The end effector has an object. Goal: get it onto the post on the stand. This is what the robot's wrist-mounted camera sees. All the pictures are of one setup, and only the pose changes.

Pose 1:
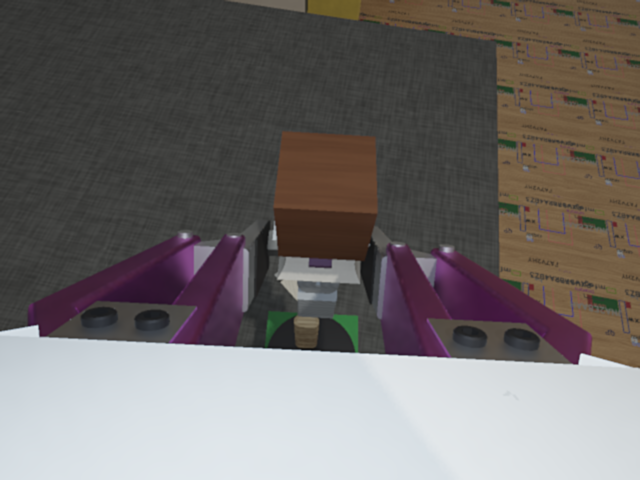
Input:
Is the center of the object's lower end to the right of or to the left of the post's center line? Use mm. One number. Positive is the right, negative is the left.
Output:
5.0
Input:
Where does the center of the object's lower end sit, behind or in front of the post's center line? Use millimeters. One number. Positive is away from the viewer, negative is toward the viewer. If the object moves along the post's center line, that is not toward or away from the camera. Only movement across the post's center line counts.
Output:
-0.7
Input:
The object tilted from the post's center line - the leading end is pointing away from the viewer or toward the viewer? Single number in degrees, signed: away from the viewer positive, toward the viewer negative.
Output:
-1
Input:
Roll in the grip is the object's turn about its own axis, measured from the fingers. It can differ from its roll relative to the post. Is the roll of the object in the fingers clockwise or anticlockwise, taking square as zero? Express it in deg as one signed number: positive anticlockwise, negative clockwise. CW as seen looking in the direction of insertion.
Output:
0
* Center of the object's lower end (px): (315, 307)
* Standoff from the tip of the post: 25.3 mm

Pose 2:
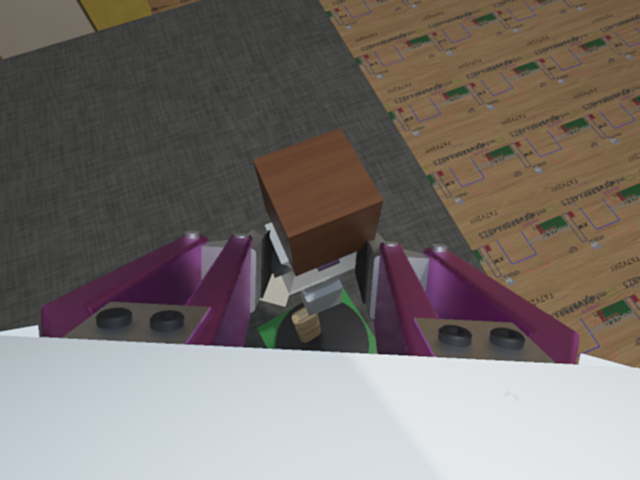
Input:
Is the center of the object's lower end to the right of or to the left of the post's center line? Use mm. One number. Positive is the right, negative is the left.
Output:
10.8
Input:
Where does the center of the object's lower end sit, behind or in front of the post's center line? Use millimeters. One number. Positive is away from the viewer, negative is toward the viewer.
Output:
3.0
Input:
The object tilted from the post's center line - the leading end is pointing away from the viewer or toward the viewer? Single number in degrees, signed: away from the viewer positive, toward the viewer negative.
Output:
-1
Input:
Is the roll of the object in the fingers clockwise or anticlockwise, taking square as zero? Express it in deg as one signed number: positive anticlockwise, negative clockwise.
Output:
26
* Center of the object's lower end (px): (321, 300)
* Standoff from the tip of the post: 7.7 mm
